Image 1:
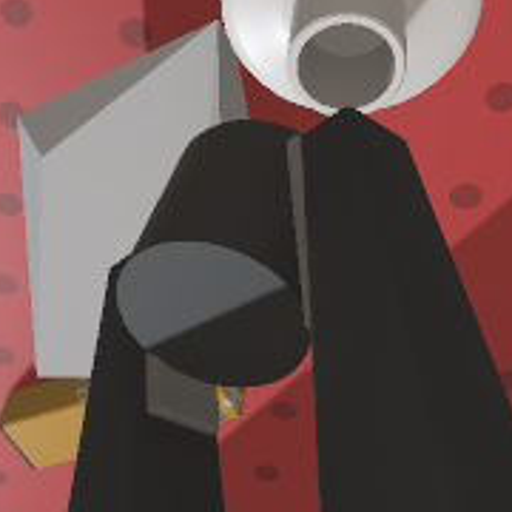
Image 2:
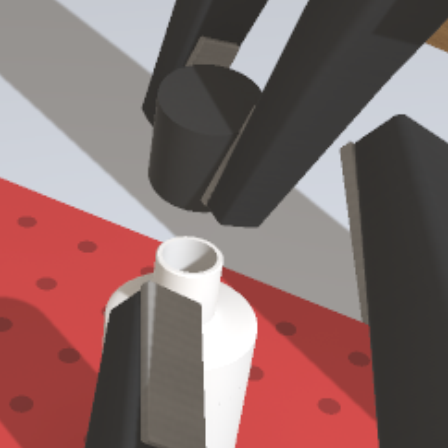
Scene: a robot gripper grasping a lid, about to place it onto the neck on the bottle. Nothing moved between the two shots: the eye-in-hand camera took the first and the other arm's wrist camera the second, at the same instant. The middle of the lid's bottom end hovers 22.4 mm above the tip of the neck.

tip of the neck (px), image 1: (345, 67)
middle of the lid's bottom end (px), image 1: (264, 192)
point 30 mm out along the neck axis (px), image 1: (337, 231)
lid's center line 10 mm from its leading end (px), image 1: (235, 260)
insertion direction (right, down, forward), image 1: [0.17, -0.63, 0.76]
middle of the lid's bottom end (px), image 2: (198, 177)
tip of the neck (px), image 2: (189, 255)
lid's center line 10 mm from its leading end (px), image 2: (205, 134)
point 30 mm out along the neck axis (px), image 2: (208, 119)
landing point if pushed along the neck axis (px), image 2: (184, 278)
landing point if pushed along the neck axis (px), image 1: (279, 76)

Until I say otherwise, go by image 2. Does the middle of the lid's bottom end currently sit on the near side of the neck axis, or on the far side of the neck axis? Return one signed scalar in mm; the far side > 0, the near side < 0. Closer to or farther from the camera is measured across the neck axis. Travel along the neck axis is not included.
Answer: -7

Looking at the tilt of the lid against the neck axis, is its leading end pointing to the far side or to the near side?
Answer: far side

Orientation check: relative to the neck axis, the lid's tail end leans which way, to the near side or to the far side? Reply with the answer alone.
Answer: near side
